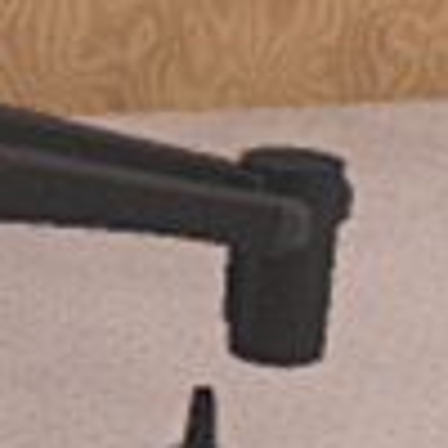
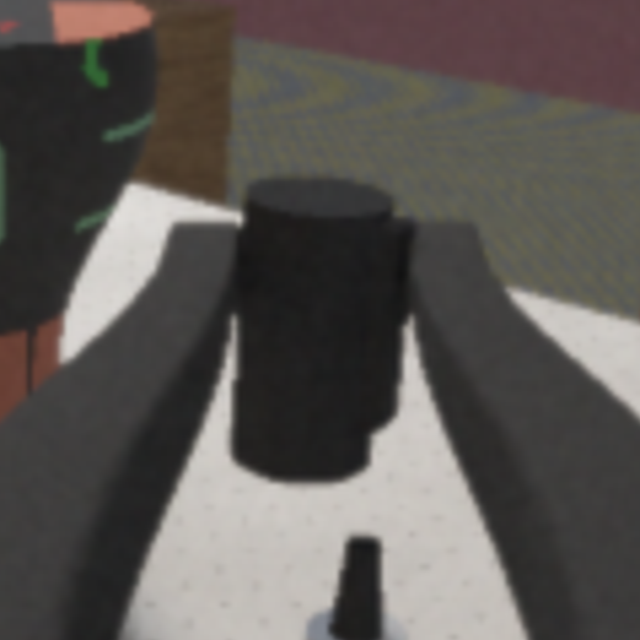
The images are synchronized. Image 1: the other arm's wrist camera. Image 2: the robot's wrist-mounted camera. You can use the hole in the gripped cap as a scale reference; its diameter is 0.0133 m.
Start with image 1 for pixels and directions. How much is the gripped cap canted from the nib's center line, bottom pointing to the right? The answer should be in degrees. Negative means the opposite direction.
0
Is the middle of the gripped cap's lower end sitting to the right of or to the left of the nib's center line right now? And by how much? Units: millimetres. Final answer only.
10.3 mm right
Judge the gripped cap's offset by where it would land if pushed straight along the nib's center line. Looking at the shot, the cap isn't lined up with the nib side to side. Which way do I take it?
Left
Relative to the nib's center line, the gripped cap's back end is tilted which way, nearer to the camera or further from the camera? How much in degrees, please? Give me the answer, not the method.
1 degree nearer
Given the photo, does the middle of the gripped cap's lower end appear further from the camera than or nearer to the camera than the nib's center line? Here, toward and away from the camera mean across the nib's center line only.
further
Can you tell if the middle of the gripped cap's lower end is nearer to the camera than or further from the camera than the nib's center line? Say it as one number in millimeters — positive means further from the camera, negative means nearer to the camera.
4.1
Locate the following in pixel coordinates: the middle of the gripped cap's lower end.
x=274, y=351
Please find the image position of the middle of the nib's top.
x=204, y=389
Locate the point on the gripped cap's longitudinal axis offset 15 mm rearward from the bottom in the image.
x=284, y=254
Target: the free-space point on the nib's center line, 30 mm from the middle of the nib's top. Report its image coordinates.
x=219, y=188
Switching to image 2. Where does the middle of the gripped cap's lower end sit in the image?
x=299, y=456
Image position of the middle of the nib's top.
x=363, y=541
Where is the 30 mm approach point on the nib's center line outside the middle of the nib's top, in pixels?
x=384, y=264
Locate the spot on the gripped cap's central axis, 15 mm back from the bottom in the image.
x=309, y=324
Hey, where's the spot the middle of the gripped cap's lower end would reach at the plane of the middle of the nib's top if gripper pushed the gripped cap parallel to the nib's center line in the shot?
x=297, y=501
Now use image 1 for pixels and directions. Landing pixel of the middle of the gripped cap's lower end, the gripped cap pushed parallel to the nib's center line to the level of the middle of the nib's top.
x=271, y=385
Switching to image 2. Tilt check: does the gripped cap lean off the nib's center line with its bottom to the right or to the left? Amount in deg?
1 degree left
